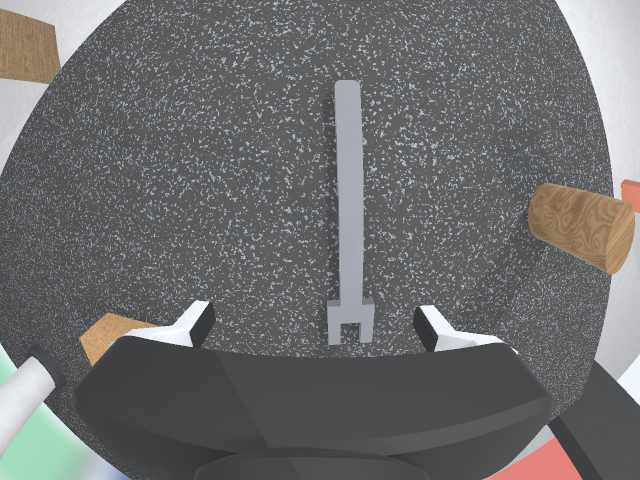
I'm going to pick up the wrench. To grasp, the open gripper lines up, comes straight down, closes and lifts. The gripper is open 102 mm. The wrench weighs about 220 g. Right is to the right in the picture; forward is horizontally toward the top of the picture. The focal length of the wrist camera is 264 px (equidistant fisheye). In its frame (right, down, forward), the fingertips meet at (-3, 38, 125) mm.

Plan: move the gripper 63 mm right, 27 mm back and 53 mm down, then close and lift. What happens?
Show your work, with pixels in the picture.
Open fingertips: (332, 305) and (460, 301)
Their height above the table: 4 mm
Way in: a finger hits the wrench at (332, 306).
Answer: A finger hits the wrench on the way in.
